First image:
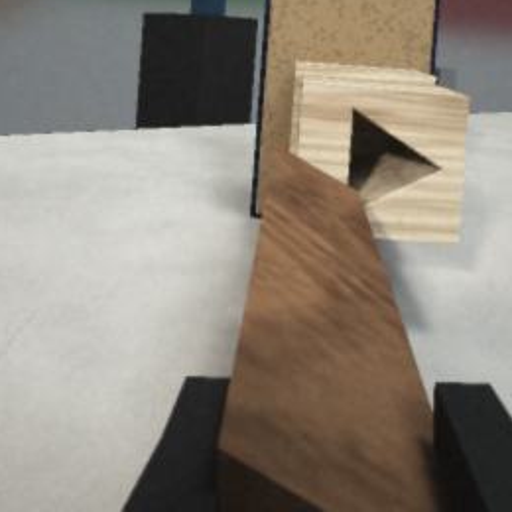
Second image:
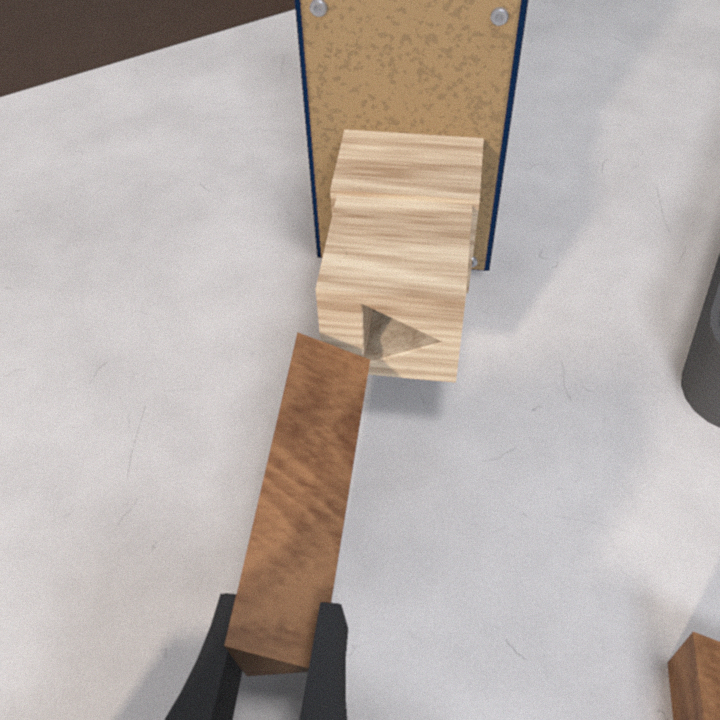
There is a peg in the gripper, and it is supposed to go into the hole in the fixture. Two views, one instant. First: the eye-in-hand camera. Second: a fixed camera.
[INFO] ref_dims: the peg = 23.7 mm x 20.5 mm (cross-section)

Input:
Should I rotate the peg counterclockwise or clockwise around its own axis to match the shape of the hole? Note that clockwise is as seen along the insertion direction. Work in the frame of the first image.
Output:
Clockwise

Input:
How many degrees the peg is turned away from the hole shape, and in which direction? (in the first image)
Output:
4° counterclockwise

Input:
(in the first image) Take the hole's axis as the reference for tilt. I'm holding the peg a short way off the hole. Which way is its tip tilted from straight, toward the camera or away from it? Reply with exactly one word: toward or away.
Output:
toward

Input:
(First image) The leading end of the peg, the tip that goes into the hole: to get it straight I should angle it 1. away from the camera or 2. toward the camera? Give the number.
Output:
1

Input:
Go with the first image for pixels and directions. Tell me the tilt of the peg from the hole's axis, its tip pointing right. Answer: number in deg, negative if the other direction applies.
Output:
1

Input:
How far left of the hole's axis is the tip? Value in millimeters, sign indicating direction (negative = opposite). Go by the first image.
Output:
20

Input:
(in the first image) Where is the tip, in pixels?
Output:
x=303, y=191

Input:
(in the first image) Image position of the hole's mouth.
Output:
x=380, y=164

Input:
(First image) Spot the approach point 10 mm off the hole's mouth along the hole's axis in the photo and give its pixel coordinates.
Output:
x=387, y=175

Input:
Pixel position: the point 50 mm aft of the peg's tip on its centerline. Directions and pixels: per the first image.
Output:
x=305, y=301

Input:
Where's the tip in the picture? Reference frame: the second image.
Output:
x=325, y=357

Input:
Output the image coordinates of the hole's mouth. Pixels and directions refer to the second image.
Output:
x=389, y=338

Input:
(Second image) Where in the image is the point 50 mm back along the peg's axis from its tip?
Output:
x=295, y=507

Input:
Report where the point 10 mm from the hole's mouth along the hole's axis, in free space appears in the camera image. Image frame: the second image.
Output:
x=385, y=364

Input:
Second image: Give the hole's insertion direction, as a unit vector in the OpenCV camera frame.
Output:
[0.13, -0.78, 0.61]

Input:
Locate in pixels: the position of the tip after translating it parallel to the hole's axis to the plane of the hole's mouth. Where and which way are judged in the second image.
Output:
x=327, y=348

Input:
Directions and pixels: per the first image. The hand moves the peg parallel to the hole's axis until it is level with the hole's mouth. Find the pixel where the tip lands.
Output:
x=303, y=187

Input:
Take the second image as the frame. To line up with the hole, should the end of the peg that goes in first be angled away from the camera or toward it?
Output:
away
